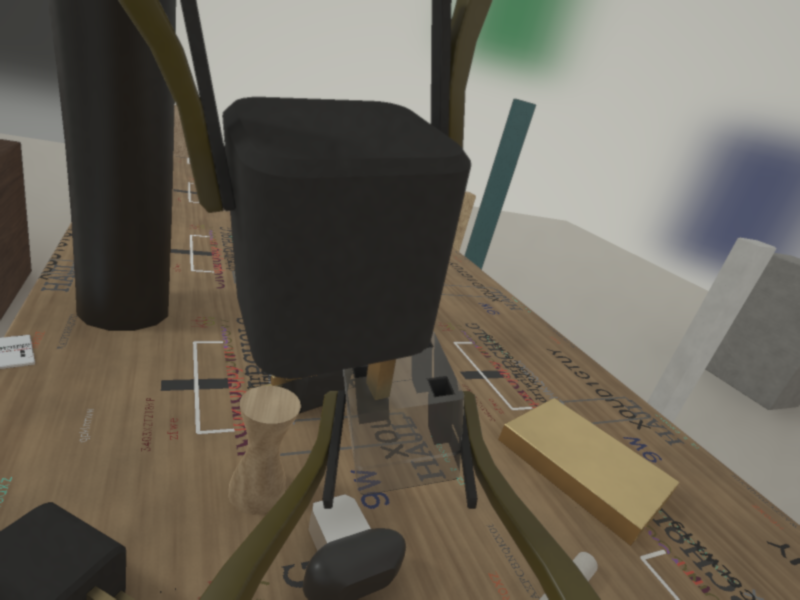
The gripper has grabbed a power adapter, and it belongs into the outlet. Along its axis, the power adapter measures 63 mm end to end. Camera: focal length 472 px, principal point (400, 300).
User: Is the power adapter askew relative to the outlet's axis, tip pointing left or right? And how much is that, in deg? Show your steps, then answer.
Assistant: Tip at (329, 368)
50 mm back along its center line: (340, 190)
If it were straight, that would be at (307, 178)
The difference has a component of 34.1 px right
At about 4.85 px/mm, that's 34.1 / 4.85 = 7.0 mm
Its tail end leans asin(7.0 / 50) = 8° that way, so its tip points left
Final answer: left, 8 degrees
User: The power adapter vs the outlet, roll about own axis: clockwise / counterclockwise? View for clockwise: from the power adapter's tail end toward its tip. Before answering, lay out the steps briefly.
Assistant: Across its tip, its midline runs from (285, 377) to (369, 360)
Matched to the outlet, that would run from (284, 369) to (372, 367)
So it's rolled about 13° counterclockwise
Final answer: counterclockwise
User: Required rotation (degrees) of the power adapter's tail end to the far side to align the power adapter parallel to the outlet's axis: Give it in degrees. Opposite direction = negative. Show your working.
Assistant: If it were straight, the power adapter would be seen about 54° from end-on
It's seen about 45° from end-on
Its tail end leans 54 - 45 = 9° to the near side, so its tip points to the far side
Final answer: 9
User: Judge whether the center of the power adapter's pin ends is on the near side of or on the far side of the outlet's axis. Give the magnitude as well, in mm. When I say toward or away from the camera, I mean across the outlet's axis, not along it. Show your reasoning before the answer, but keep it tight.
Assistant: Tip at (329, 368), outlet at (397, 366)
Gap along the axis ≈ 3.8 mm
Pushed straight in, it lands at (330, 380)
Its miss has a component of 8.1 px to the near side
Scale that way ≈ 2.22 px/mm
Offset = 8.1 / 2.22 = 3.6 mm
Final answer: near side, 3.6 mm
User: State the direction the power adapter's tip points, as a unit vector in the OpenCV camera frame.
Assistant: [-0.14, 0.80, 0.58]
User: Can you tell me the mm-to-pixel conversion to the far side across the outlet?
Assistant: 2.2
